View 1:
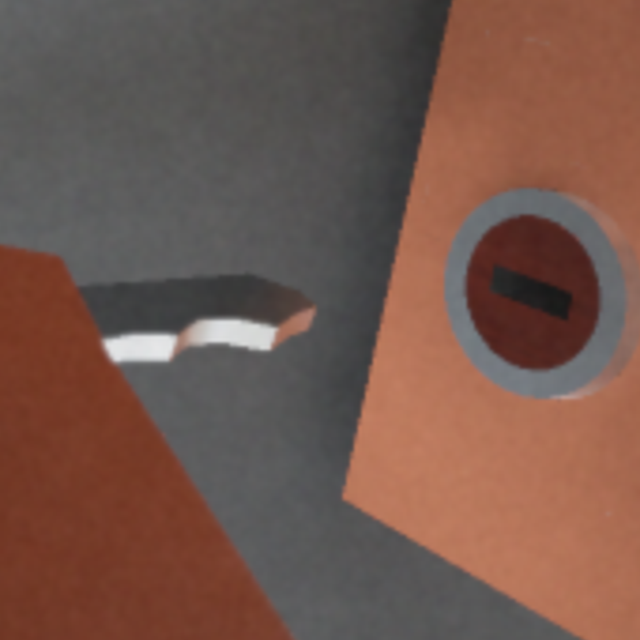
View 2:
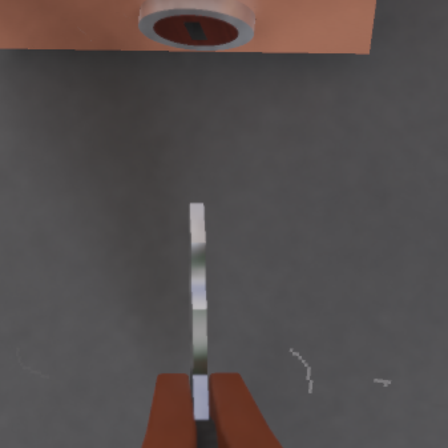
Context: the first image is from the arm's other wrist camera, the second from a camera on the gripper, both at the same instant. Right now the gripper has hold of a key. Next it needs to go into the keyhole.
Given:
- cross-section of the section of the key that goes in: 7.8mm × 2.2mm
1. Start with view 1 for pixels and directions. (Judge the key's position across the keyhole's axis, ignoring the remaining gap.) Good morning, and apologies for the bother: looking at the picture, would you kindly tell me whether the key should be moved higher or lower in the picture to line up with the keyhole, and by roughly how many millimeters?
Higher, by 2.8 mm

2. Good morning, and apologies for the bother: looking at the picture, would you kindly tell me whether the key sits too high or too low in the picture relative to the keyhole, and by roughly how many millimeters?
Too low, by 2.8 mm

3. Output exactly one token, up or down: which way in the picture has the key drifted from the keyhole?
down

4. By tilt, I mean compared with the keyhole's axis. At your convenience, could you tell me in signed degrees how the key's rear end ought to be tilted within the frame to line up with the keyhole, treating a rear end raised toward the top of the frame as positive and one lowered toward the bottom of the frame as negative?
+6°

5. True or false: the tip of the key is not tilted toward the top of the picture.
False

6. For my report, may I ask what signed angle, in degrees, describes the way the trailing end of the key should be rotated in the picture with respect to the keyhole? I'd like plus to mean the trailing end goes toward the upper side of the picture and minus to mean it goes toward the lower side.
+6°

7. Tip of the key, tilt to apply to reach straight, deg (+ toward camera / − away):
-2°

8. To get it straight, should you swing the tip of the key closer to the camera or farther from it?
farther

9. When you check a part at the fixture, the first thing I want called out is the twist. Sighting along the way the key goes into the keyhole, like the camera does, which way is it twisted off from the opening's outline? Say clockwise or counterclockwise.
clockwise

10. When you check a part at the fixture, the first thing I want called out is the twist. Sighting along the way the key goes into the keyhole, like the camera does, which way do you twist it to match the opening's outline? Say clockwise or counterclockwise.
counterclockwise
